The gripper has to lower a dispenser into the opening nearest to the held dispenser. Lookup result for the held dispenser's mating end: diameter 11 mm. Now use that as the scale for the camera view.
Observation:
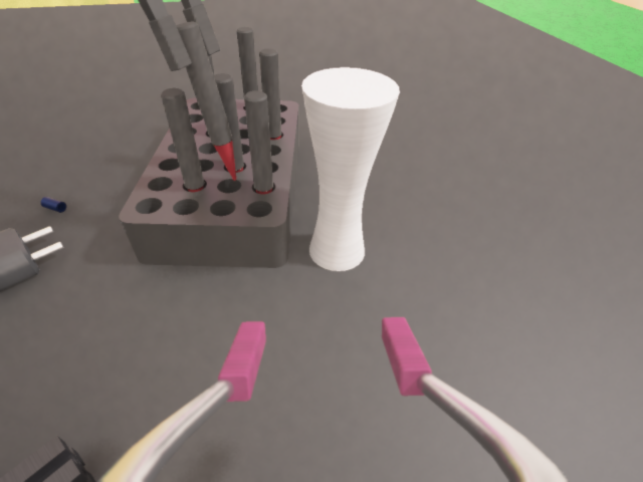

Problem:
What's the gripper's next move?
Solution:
Swing the dispenser's top 8° right and 7° closer to the camera, pivoting on its bottom. Shift the dispenser 4.1 mm left and 6.1 mm farther from the camera. Then slide it straight in.
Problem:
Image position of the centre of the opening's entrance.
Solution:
(229, 185)
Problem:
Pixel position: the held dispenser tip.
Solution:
(234, 179)
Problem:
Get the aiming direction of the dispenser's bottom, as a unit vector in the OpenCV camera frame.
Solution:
[0.14, 0.76, 0.64]
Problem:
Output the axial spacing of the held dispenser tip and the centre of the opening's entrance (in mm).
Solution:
8.8 mm
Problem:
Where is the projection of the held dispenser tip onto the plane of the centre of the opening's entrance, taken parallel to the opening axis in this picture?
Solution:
(236, 190)
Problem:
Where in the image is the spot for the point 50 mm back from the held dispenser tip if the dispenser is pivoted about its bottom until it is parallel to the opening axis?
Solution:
(223, 100)
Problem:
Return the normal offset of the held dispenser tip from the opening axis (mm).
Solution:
7.3 mm
